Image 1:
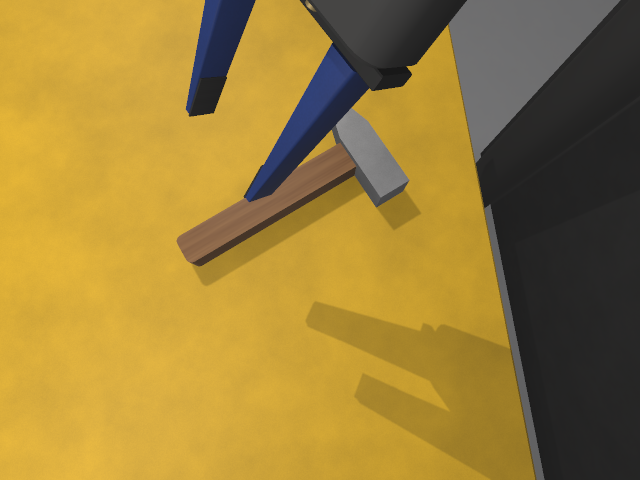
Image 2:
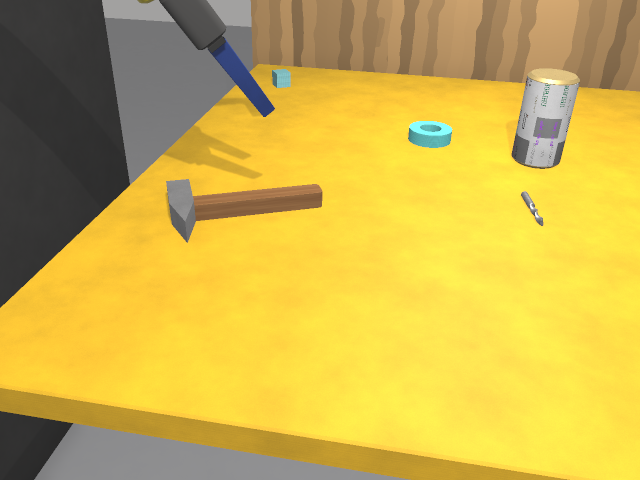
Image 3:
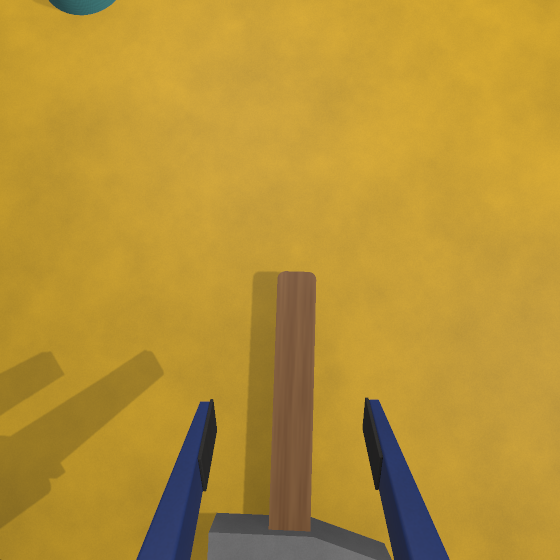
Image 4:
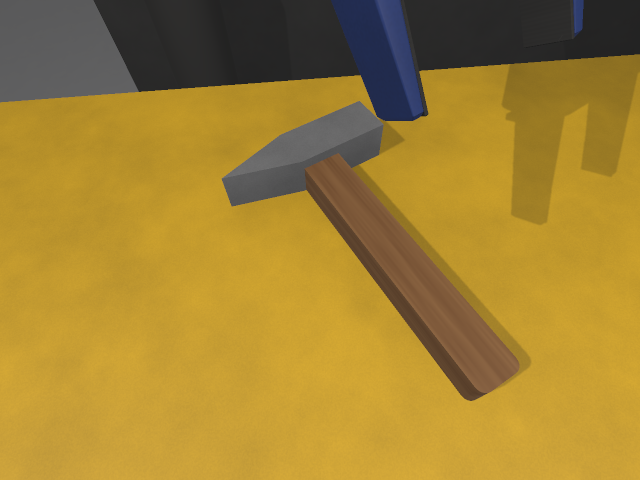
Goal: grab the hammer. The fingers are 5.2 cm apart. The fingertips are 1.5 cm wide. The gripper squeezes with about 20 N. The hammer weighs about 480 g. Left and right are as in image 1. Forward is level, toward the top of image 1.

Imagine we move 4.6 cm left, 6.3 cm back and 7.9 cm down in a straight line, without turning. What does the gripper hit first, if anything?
Nothing
